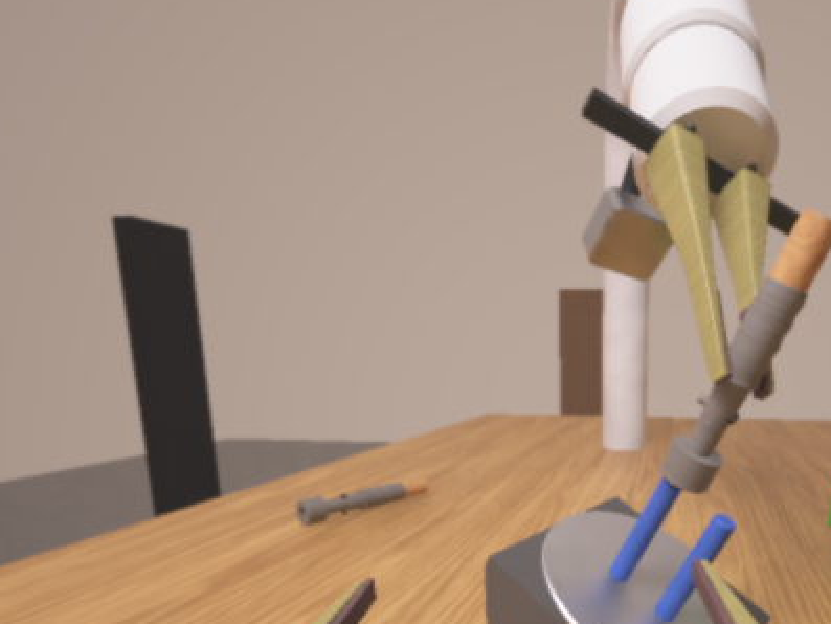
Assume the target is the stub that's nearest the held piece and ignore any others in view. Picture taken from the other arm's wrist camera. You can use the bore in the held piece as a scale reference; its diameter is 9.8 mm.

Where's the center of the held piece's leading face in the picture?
(683, 478)

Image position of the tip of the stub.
(673, 481)

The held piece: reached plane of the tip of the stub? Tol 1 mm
no

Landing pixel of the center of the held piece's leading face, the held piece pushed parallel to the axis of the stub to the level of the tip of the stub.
(677, 487)

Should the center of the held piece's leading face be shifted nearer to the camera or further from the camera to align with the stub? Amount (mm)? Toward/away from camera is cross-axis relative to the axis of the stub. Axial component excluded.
2.9 mm further

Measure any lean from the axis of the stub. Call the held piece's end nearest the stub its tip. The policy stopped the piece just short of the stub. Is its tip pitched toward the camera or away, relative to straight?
Its tip is pitched away from the camera.

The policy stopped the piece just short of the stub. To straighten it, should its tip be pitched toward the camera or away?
Its tip should be pitched toward the camera.
